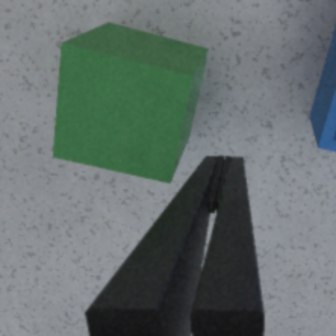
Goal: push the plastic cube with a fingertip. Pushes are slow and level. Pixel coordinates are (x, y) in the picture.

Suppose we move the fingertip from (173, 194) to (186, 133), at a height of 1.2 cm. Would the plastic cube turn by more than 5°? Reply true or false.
true
